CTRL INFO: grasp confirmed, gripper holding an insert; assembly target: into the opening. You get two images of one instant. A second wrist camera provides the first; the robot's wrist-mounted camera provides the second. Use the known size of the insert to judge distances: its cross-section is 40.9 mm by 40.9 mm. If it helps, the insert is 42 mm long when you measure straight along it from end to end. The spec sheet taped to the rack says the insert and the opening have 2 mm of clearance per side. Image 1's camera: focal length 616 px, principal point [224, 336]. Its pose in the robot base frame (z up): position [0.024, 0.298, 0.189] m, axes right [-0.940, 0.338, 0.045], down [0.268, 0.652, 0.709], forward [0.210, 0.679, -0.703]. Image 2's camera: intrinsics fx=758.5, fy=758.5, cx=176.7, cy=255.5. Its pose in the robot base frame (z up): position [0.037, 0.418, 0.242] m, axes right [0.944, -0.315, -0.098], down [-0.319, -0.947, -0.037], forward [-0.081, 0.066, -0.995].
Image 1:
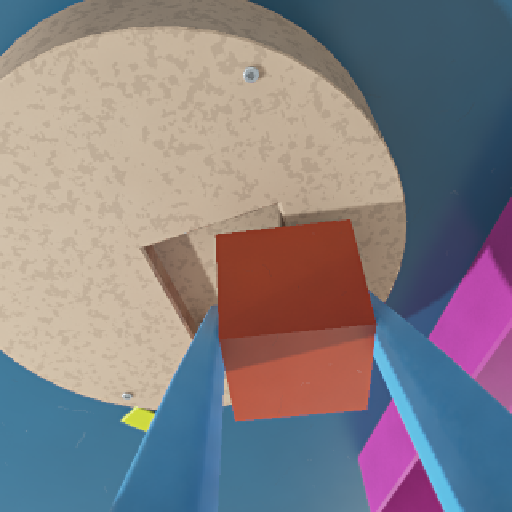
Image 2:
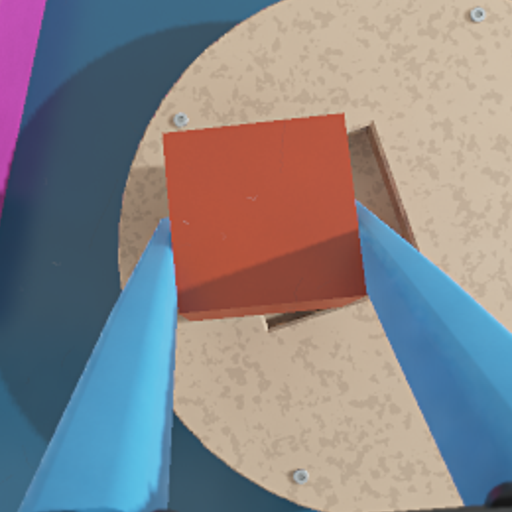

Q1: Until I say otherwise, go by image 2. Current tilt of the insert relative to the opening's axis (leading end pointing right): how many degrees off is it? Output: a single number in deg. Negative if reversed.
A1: -1.0

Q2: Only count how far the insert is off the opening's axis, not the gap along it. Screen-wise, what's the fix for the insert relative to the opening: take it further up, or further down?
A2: Take it further up on the screen.

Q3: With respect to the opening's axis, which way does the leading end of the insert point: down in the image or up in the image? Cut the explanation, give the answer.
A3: down

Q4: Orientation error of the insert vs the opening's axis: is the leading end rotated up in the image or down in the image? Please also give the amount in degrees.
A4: 5.2 degrees down

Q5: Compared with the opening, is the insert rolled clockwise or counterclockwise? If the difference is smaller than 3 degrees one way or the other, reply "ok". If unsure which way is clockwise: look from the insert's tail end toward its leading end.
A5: clockwise

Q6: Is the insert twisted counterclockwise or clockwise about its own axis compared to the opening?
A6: clockwise
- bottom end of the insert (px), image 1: [285, 274]
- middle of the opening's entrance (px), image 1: [232, 279]
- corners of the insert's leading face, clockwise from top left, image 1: [215, 234], [350, 219], [346, 309], [230, 321]
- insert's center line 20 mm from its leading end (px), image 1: [291, 320]
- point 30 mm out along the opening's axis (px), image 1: [238, 343]
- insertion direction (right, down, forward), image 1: [-0.05, -0.71, 0.70]
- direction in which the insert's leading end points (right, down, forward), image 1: [-0.03, -0.77, 0.64]
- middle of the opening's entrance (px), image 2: [319, 226]
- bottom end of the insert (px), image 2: [257, 240]
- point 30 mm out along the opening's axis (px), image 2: [330, 217]
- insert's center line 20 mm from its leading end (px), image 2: [259, 228]
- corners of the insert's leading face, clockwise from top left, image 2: [176, 175], [323, 159], [341, 307], [190, 321]
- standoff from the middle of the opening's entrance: 3 mm
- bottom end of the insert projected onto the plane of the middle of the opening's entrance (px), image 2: [257, 240]
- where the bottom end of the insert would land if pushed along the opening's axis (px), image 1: [284, 267]
